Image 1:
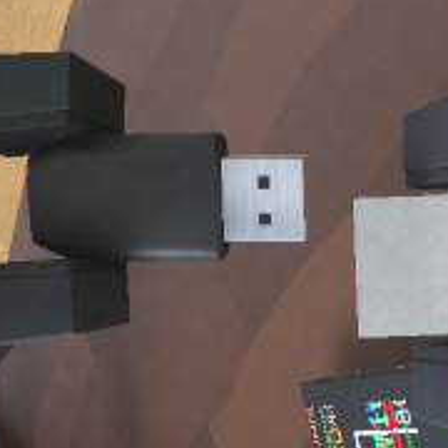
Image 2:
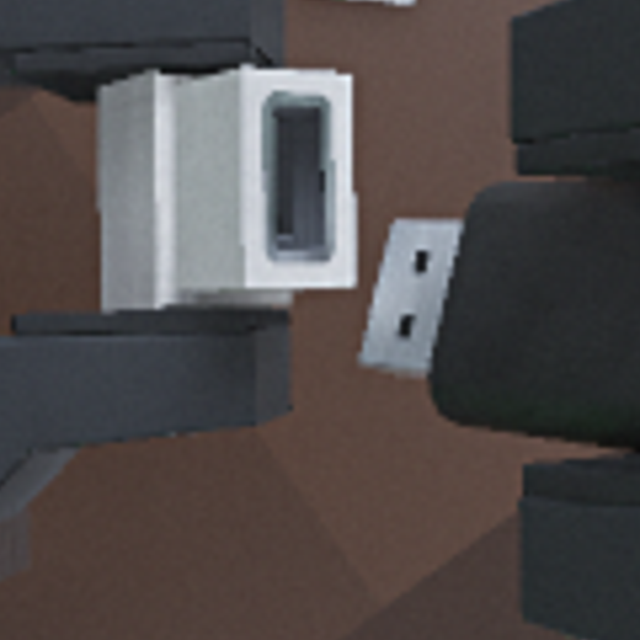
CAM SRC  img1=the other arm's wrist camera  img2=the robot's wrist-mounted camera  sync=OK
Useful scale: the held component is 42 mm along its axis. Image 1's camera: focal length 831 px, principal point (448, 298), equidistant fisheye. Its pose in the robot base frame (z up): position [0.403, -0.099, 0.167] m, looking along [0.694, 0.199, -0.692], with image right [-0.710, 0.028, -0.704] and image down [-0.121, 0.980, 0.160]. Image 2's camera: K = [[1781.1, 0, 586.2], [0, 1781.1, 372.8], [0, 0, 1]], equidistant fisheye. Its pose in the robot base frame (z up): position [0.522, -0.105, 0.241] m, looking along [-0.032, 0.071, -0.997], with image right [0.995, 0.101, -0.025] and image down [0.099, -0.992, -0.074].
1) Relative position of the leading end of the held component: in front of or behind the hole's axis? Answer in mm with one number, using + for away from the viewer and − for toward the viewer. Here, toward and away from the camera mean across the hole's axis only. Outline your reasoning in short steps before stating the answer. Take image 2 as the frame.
Image 2: tip at (396, 299), hole at (298, 178)
Image 1: tip at (305, 197), hole at (357, 268)
Let g be the gap along the axis, d the offset away from image 2's camera, and s the offset downward in image 2
s ≈ 10.8 mm
In image 2 it looks 6.3 mm out along the axis: 0.51 g + 0.86 d - 0.06 s = 6.3
In image 1 it looks 7.1 mm out along the axis: 1.0 g - 0.05 d = 7.1
Solving: g = 7.3 mm, d = 3.8 mm
So: 3.8
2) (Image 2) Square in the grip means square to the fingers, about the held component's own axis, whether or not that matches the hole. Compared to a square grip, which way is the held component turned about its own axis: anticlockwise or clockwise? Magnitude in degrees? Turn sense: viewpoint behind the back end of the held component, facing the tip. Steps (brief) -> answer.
Across its tip, its midline runs from (379, 370) to (413, 229)
Square in the fingers, that would run from (395, 372) to (396, 226)
So it's rolled about 16° clockwise
So: clockwise, 16°
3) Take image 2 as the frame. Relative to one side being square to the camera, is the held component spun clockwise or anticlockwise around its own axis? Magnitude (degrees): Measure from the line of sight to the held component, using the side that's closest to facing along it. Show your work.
Across its tip, its midline runs from (379, 370) to (413, 229)
Square to the camera, that would run from (391, 372) to (400, 226)
So it's rolled about 12° clockwise
So: clockwise, 12°
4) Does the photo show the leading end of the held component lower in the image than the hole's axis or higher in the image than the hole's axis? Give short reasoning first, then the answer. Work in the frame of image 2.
Tip at (396, 299), hole at (298, 178)
Gap along the axis ≈ 7.4 mm
Pushed straight in, it lands at (348, 301)
Its miss has a component of 127.4 px toward the bottom of the picture
Scale that way ≈ 11.8 px/mm
Offset = 127.4 / 11.8 = 10.8 mm
So: lower
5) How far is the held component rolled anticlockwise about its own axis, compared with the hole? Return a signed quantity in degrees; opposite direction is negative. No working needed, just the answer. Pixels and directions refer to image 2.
-16
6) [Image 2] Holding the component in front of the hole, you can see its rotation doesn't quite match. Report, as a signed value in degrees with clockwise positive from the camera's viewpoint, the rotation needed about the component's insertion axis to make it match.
-16 degrees
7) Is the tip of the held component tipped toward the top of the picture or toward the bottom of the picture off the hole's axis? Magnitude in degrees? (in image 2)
up, 3°
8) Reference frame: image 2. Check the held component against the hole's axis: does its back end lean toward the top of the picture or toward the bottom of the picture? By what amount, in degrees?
down, 3°
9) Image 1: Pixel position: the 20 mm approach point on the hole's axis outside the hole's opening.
(215, 274)
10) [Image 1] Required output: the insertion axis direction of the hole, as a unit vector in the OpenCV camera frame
[1.00, -0.04, 0.06]
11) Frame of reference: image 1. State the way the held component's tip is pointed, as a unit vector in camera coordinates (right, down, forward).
[1.00, 0.02, 0.06]
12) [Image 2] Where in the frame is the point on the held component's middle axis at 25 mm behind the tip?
(593, 310)
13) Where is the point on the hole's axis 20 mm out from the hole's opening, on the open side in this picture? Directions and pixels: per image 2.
(434, 157)
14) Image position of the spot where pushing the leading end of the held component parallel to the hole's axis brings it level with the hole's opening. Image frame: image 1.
(356, 195)
